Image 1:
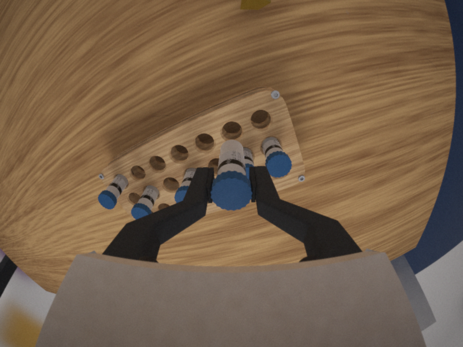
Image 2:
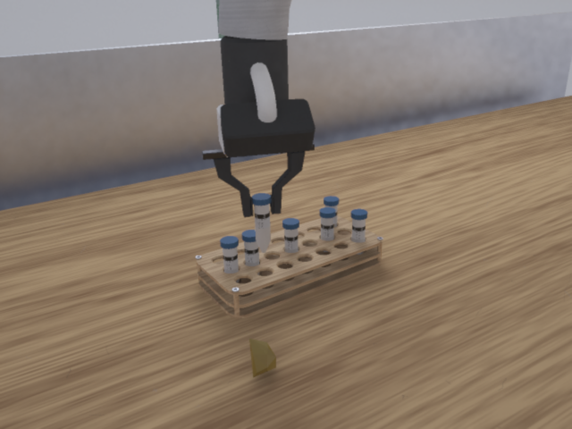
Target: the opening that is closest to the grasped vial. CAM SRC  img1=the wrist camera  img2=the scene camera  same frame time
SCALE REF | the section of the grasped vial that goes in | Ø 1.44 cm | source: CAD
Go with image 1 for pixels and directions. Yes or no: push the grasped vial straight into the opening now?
Yes. It's lined up and straight, so push it straight in.
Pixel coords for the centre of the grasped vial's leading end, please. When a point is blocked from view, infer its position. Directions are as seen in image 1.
(231, 142)
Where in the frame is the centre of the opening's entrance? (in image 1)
(232, 131)
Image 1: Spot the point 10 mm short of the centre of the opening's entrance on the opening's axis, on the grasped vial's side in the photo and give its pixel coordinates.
(231, 136)
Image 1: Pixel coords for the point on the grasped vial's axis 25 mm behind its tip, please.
(231, 159)
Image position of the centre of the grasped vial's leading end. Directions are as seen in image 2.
(263, 252)
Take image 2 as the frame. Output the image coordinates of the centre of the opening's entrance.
(264, 271)
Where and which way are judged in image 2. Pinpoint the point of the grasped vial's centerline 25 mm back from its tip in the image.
(262, 228)
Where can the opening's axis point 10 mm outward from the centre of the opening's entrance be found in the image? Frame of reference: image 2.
(264, 262)
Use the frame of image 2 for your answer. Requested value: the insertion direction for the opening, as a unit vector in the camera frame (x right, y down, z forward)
[0.03, 0.92, 0.40]
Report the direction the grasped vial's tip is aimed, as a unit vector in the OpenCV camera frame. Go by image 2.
[0.03, 0.92, 0.40]
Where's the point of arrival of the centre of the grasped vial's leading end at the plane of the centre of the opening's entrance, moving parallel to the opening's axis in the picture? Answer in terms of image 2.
(264, 271)
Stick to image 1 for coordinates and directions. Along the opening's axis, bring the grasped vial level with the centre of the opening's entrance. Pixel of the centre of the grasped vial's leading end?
(232, 131)
